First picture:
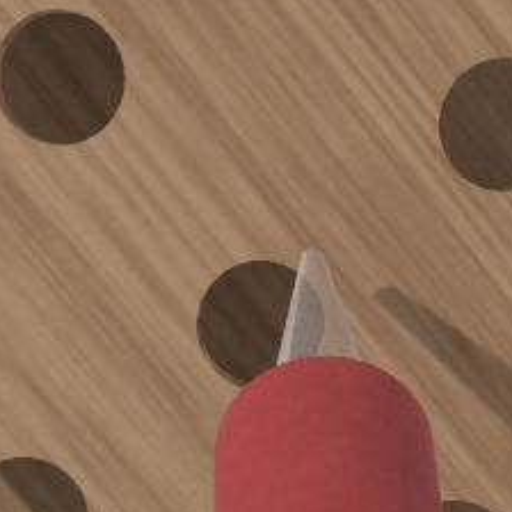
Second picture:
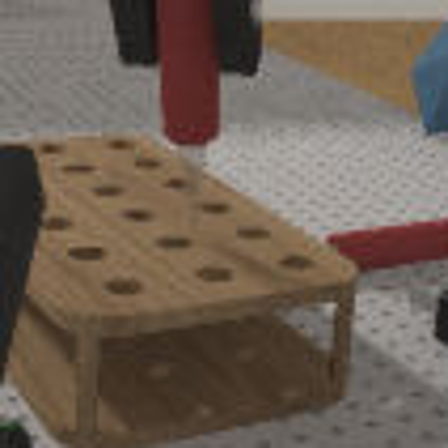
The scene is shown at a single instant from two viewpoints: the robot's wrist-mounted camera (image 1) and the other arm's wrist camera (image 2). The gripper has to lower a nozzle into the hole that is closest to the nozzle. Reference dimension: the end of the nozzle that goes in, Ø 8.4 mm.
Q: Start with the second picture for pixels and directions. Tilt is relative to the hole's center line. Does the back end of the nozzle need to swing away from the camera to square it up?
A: Yes
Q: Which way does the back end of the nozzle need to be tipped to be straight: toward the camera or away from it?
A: The back end needs to be tipped away from the camera.
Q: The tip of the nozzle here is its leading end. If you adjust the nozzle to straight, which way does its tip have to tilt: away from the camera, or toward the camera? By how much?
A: Toward the camera, 21 degrees
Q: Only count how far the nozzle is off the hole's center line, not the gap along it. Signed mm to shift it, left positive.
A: 5.0 mm
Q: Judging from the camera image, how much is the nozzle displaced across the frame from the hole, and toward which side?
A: 5.0 mm toward the right
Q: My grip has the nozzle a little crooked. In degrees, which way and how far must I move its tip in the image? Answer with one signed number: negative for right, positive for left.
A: 4°
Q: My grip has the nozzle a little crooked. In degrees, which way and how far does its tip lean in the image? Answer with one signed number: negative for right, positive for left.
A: -4°
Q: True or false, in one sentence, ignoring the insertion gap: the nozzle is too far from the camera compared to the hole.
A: True, it is too far from the camera.
